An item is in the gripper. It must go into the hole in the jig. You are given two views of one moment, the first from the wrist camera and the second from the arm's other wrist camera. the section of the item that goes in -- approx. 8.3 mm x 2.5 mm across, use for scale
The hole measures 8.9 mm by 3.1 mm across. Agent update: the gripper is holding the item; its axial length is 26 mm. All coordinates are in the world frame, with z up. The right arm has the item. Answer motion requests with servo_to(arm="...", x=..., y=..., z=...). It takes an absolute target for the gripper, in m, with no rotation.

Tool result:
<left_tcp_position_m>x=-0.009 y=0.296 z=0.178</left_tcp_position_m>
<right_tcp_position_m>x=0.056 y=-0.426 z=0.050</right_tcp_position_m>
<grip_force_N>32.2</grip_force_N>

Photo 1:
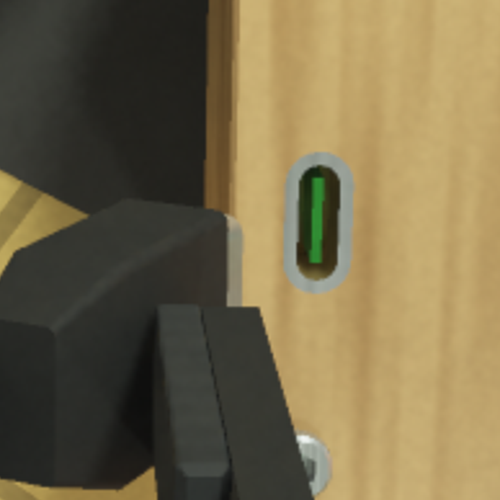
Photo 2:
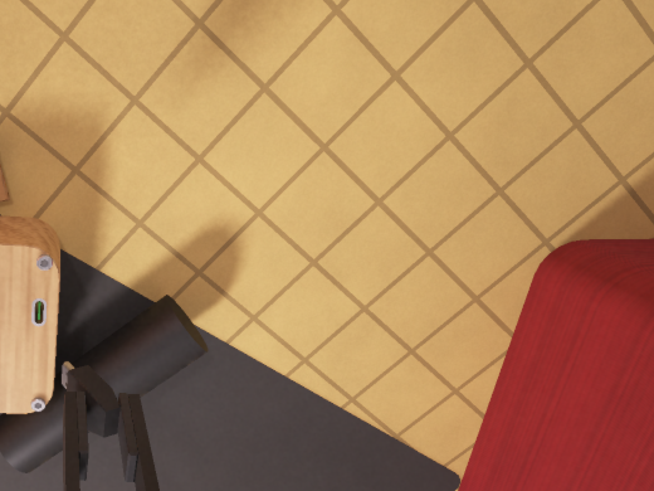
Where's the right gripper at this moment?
x=0.056 y=-0.426 z=0.050
